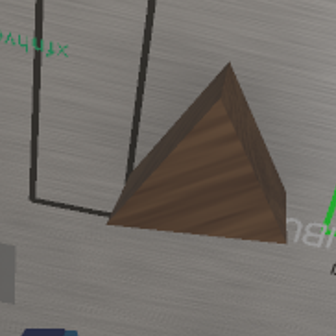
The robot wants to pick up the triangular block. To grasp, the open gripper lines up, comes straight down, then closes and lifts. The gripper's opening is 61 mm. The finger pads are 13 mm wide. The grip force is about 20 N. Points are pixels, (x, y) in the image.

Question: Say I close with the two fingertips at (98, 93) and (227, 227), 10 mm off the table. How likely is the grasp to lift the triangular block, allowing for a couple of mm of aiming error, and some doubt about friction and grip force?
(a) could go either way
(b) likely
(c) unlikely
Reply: a
